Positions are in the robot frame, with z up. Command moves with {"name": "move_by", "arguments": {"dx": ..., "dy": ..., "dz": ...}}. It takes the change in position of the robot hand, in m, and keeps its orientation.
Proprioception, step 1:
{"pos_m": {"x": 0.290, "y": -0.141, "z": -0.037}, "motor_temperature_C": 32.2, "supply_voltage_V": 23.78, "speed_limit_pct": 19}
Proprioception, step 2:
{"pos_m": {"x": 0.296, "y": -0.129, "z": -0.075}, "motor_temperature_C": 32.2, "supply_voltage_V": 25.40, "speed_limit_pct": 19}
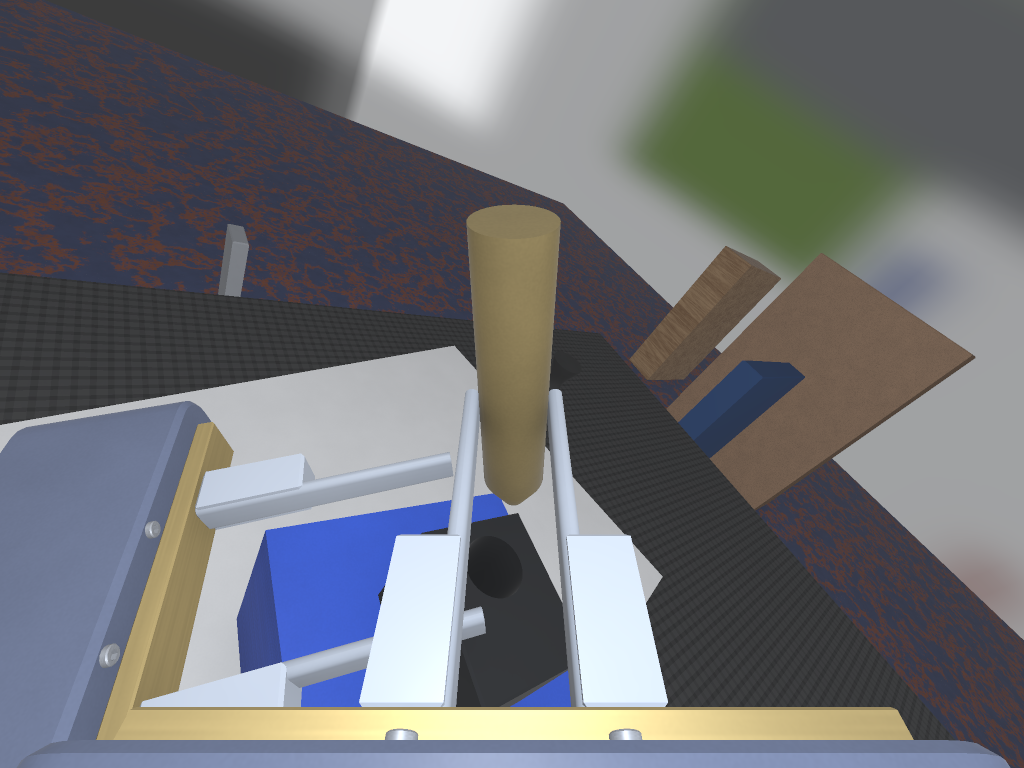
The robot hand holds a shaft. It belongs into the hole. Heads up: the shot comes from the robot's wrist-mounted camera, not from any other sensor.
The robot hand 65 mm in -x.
{"name": "move_by", "arguments": {"dx": -0.065, "dy": 0.000, "dz": 0.000}}

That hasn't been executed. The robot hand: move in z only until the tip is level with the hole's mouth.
{"name": "move_by", "arguments": {"dx": 0.000, "dy": 0.000, "dz": -0.007}}
